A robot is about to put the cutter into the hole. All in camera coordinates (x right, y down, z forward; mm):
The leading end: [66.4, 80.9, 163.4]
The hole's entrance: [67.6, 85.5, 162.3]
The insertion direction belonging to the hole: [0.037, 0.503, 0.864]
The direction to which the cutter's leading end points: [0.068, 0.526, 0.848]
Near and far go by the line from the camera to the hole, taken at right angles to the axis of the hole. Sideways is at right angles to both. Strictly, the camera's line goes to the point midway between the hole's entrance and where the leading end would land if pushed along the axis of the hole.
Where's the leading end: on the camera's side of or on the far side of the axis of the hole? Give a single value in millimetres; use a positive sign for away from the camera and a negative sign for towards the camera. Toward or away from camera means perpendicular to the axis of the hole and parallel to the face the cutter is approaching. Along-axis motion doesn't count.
0
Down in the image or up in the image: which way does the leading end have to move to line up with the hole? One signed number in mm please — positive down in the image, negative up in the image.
5
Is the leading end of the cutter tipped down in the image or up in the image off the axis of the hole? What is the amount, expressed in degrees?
1.9 degrees down
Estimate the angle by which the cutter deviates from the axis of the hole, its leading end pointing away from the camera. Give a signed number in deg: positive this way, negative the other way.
1.5
